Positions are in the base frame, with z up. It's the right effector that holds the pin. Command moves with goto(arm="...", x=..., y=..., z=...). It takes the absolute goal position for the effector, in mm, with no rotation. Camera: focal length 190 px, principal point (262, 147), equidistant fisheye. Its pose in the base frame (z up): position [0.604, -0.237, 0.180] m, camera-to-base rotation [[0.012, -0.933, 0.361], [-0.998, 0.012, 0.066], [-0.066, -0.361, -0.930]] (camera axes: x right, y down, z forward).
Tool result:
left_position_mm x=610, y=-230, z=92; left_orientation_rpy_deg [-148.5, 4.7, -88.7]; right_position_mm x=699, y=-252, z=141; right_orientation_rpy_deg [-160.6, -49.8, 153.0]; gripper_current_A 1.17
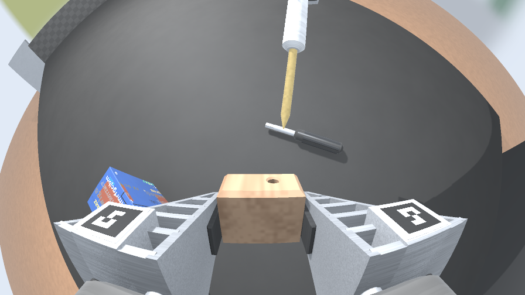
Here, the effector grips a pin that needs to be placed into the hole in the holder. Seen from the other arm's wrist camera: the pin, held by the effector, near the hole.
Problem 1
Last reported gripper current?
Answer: 1.17 A

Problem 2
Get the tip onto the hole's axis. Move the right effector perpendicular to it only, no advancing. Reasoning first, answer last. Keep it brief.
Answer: Now at x=699, y=-252, z=141
Move by x=1, y=3, z=-1
x: 699 + 1 = 700
y: -252 + 3 = -249
z: 141 - 1 = 140
So: goto(arm="right", x=700, y=-249, z=140)
